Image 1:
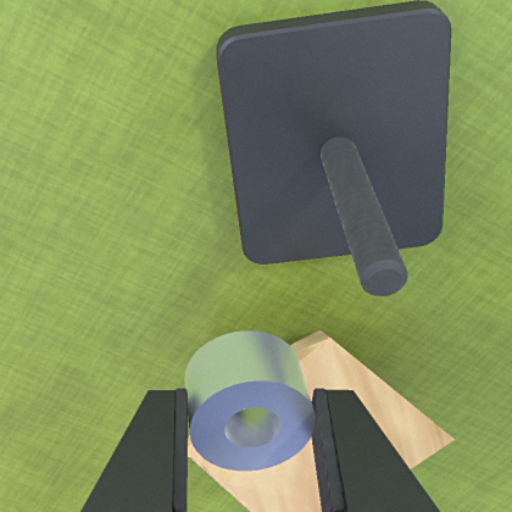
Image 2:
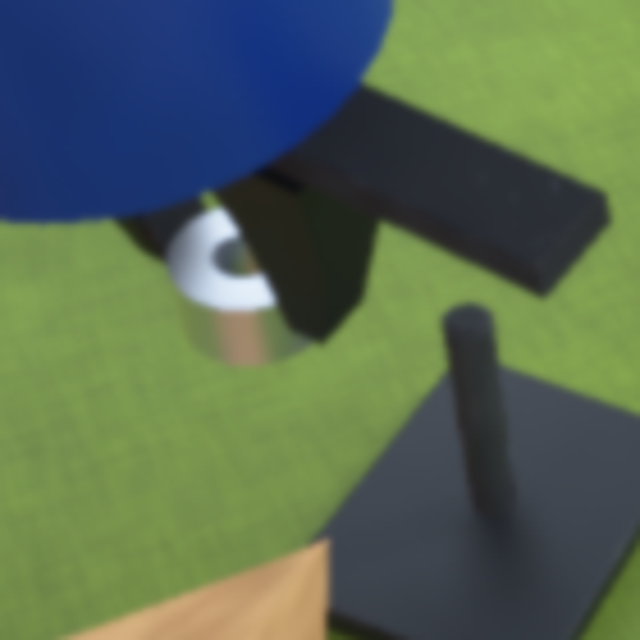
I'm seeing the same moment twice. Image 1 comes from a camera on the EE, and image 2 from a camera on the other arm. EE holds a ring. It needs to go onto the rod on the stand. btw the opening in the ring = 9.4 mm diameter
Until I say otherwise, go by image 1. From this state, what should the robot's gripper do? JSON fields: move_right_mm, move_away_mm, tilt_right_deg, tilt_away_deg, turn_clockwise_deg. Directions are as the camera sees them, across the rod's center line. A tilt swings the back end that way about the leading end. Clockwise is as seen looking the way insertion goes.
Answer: {"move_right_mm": 27.9, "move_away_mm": -13.1, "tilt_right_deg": -5, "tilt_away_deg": 1, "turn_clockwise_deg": 0}
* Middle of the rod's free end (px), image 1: [385, 282]
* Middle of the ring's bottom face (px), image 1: [242, 374]
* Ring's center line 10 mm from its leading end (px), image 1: [250, 416]
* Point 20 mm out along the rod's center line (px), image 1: [417, 368]
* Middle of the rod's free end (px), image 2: [466, 316]
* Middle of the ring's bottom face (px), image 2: [255, 315]
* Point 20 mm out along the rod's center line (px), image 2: [452, 219]
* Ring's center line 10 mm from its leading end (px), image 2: [247, 267]
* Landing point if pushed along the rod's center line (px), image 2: [259, 328]
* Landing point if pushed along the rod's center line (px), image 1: [241, 363]
